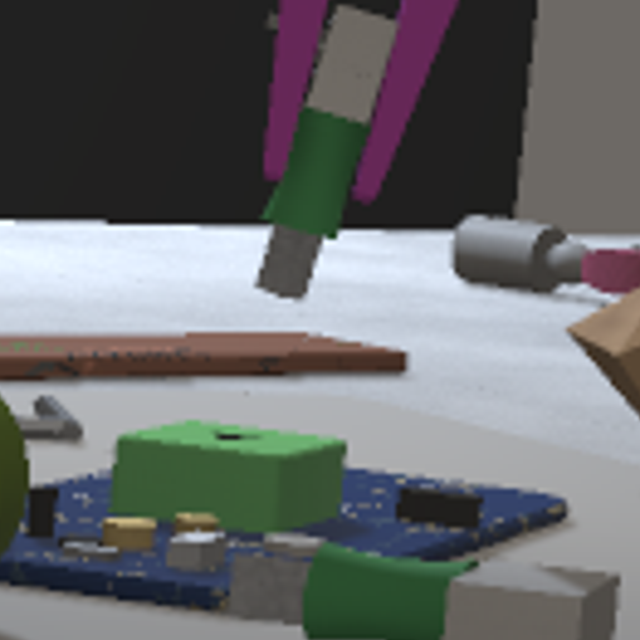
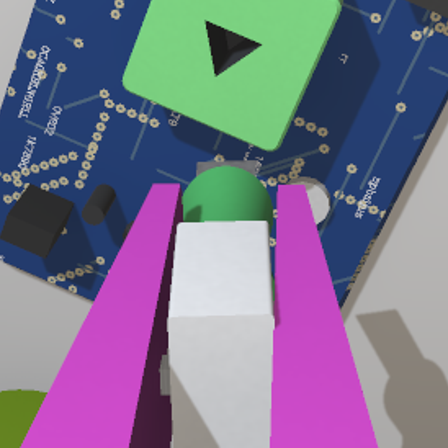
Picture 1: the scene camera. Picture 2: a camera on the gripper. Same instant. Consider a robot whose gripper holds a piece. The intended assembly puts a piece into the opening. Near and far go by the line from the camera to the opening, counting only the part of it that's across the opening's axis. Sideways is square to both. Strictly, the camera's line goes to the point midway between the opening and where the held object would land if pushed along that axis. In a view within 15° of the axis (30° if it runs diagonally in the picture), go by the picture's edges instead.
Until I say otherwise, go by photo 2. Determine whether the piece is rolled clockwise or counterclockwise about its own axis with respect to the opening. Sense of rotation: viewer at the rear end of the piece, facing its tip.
counterclockwise
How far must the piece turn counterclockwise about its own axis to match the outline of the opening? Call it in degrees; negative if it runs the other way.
-22
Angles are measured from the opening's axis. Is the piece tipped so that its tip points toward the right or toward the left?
Its tip points toward the left.
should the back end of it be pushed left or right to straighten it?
left
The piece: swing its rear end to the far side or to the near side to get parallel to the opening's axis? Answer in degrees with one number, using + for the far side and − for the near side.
6
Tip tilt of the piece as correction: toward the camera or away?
As correction, the tip should be tilted 6° toward the camera.
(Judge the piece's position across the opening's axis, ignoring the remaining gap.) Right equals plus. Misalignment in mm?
5.6 mm
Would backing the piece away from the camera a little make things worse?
Yes
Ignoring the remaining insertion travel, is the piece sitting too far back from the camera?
Yes.
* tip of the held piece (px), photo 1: (279, 295)
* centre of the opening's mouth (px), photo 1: (234, 437)
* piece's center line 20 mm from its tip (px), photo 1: (330, 130)
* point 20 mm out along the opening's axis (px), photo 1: (252, 268)
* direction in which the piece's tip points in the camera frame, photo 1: [-0.28, 0.95, -0.10]
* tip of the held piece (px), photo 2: (226, 175)
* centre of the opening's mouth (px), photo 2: (227, 47)
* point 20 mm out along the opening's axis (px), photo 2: (187, 127)
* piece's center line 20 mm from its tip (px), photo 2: (225, 290)
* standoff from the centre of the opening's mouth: 17.7 mm
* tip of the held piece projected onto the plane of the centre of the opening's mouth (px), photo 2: (256, 99)
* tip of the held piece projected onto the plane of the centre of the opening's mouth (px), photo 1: (262, 446)
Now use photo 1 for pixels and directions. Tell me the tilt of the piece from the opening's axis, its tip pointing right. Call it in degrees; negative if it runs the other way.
-11
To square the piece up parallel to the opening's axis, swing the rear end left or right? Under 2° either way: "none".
left
